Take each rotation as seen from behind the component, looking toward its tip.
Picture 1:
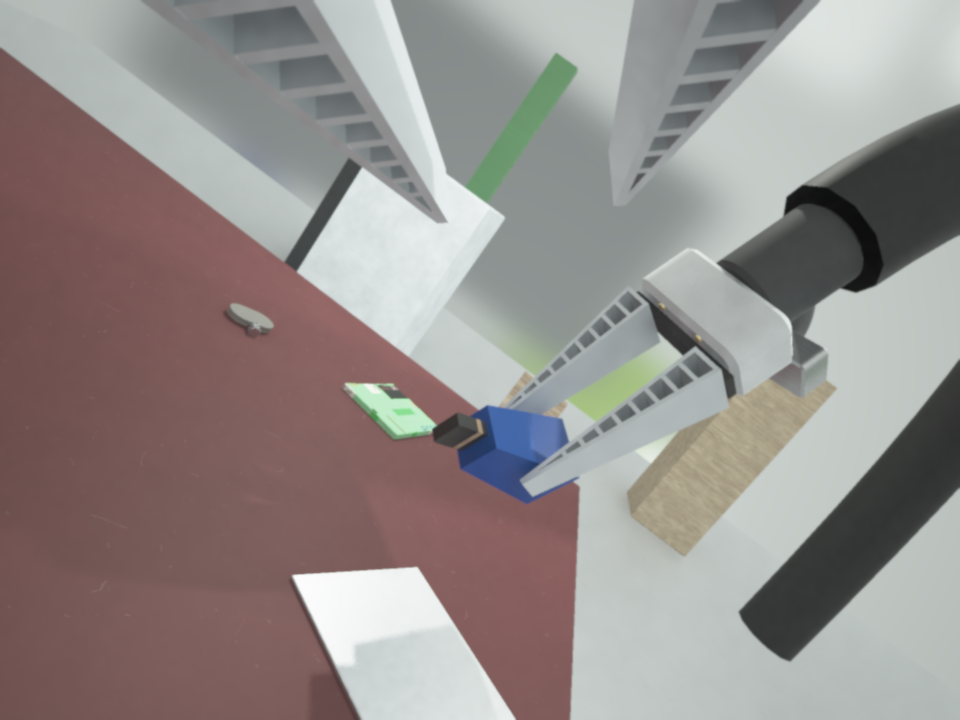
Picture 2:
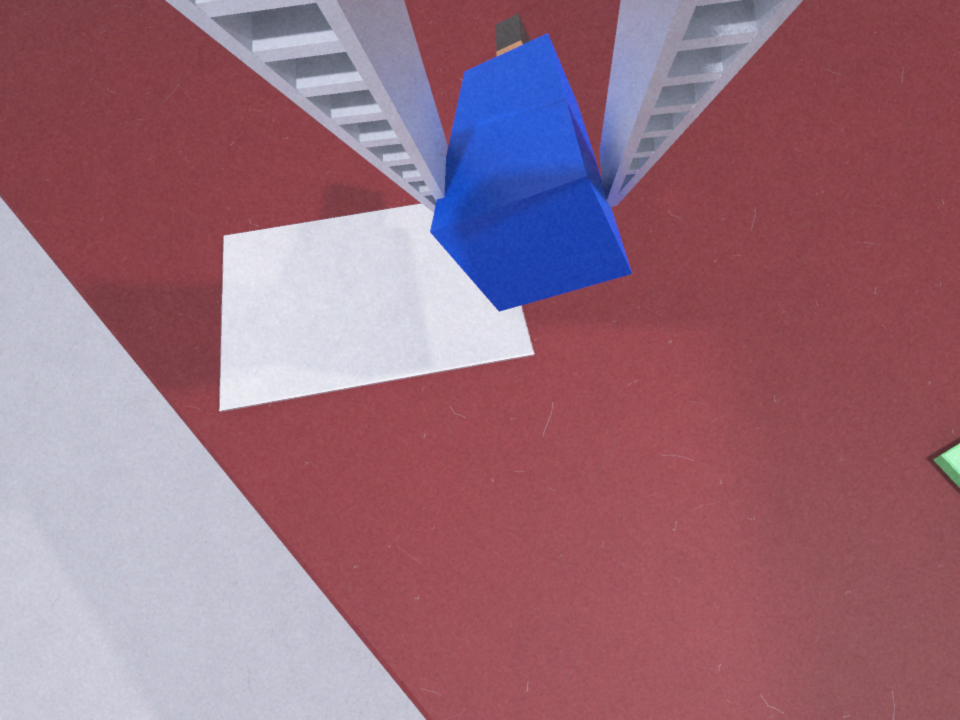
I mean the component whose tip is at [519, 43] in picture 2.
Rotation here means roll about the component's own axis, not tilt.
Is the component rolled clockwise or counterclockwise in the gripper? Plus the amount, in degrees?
counterclockwise, 19°
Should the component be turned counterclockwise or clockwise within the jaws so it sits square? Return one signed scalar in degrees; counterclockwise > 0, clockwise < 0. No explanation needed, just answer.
-19
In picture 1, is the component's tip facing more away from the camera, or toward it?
toward
